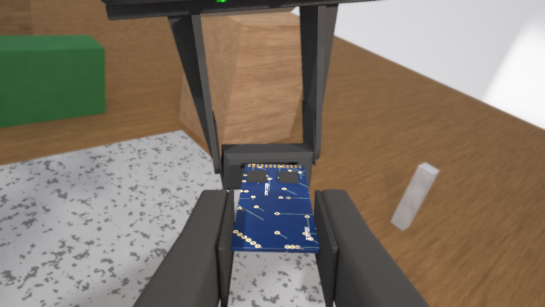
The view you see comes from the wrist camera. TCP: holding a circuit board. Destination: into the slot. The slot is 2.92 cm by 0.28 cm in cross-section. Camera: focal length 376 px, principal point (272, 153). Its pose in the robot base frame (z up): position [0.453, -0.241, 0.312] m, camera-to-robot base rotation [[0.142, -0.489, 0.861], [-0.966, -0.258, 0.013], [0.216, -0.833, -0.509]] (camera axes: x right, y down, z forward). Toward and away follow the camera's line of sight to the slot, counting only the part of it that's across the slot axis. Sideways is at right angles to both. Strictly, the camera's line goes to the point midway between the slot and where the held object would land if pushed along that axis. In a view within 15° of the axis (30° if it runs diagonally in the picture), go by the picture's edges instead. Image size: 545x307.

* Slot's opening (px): (269, 165)
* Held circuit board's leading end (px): (274, 165)
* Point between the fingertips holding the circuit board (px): (274, 216)
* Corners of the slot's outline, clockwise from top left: (241, 164), (297, 162), (297, 167), (241, 169)
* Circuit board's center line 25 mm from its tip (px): (274, 189)
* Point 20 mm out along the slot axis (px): (278, 182)
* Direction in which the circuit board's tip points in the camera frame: [0.00, -0.36, 0.93]
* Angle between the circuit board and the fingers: 2°
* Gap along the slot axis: 11 mm
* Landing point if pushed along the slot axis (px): (270, 157)

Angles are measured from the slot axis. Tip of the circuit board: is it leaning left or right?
Right.

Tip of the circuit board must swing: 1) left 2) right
1

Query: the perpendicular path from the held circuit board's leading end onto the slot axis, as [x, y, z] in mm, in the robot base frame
[-0.7, -1.0, -4.4]

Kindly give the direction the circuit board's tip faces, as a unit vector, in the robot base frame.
[0.98, 0.10, -0.17]

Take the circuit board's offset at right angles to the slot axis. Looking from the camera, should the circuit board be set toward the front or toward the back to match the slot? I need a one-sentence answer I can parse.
It should be set toward the back.

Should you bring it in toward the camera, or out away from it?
Out away from it

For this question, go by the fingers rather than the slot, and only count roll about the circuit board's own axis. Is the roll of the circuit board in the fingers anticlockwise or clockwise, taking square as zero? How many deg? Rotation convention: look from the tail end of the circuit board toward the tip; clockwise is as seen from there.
1° clockwise

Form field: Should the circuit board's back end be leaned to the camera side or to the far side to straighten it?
The back end should be leaned 6° to the far side.

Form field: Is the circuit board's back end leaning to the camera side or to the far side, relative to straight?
The back end leans 6° to the camera side.

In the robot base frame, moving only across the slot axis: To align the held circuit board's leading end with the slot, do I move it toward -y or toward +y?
-y

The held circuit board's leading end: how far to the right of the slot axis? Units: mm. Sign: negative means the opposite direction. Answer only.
+2
